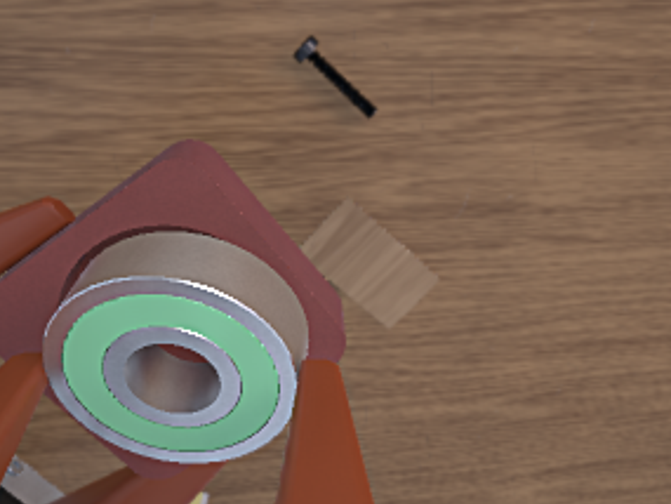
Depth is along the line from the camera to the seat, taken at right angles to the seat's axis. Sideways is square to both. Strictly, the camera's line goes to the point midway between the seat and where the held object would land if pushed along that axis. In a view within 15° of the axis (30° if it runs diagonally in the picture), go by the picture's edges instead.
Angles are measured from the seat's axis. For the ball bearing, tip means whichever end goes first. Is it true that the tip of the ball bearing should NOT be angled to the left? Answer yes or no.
no

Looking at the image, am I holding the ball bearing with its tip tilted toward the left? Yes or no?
No

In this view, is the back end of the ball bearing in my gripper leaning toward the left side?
Yes

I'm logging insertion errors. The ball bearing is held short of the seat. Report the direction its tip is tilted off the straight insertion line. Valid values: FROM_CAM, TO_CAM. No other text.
TO_CAM

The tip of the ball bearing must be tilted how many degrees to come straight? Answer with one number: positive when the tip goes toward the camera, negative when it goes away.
-15°

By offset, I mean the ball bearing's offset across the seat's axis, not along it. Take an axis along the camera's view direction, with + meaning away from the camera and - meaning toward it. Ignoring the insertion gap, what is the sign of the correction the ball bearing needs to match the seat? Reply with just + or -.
+

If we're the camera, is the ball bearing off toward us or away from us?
toward us

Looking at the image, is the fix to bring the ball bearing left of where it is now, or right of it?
The fix is to bring it left.
